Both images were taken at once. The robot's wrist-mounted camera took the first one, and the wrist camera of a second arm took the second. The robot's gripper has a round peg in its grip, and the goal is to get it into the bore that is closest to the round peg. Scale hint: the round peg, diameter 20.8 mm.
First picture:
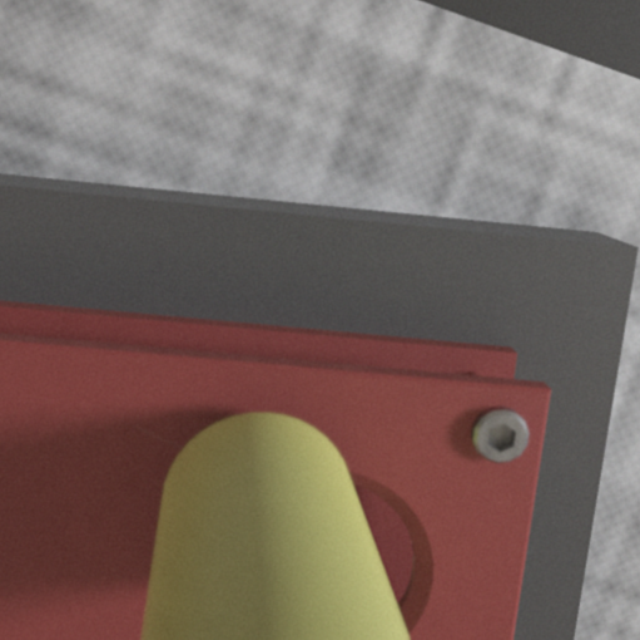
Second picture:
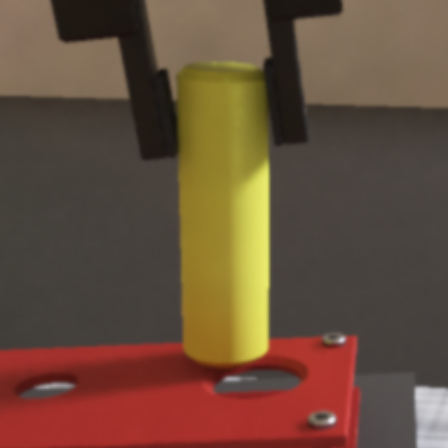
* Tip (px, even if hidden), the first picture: (257, 495)
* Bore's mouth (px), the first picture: (324, 573)
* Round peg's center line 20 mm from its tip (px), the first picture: (267, 594)
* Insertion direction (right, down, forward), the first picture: [-0.03, -0.17, 0.99]
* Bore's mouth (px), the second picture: (256, 376)
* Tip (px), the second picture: (226, 354)
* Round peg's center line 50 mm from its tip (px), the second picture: (223, 159)
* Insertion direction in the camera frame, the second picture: [0.03, 0.93, 0.37]
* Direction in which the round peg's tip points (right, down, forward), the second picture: [-0.06, 0.93, 0.36]
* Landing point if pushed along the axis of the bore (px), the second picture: (226, 361)
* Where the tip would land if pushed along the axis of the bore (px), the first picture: (258, 487)
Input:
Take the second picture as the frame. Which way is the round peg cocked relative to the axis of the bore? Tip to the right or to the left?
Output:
Left
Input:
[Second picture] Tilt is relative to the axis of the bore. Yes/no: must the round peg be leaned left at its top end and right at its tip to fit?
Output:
yes
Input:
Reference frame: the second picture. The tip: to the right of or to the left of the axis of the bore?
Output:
Left
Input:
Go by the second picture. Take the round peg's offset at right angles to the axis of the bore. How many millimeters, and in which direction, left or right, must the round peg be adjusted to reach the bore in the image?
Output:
6.7 mm, right
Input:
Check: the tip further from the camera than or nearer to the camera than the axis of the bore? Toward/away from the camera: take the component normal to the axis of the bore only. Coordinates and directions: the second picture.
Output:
Further
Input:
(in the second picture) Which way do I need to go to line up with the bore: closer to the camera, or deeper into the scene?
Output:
Closer to the camera.
